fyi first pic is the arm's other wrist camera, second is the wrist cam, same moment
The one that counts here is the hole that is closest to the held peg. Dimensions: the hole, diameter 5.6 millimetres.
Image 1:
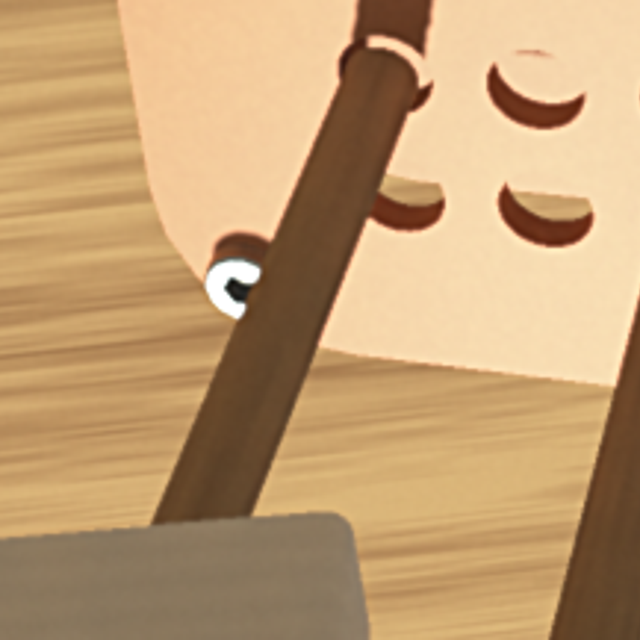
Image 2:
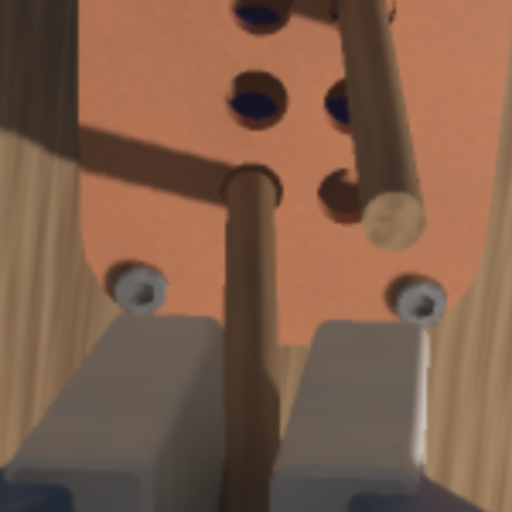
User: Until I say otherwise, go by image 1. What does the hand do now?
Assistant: It's lined up and straight, so push it straight in.
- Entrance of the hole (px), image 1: [384, 76]
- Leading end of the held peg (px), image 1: [382, 77]
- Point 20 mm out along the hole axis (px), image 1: [288, 316]
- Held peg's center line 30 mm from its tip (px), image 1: [227, 457]
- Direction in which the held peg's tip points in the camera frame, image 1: [0.31, -0.53, 0.79]
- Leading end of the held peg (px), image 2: [250, 193]
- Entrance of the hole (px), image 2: [251, 191]
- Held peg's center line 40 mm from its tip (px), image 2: [250, 436]
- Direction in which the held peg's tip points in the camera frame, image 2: [-0.09, -0.53, 0.84]
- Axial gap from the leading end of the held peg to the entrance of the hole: 0 mm
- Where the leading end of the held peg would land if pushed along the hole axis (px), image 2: [250, 192]
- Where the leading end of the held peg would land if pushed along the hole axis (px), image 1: [383, 75]
